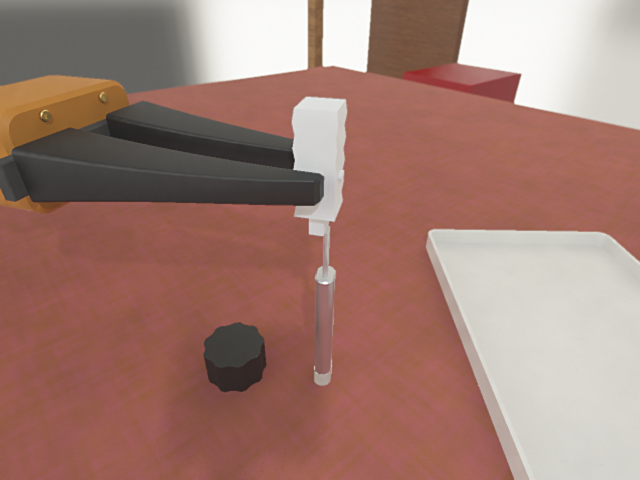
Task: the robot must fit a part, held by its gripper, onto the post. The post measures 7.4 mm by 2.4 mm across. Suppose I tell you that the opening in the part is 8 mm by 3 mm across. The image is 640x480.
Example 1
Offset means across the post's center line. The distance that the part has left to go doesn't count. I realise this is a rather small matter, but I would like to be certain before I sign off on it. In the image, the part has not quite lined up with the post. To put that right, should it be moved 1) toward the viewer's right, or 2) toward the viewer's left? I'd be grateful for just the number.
1
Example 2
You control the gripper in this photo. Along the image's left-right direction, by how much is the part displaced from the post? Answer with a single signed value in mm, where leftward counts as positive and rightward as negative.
+3.4 mm
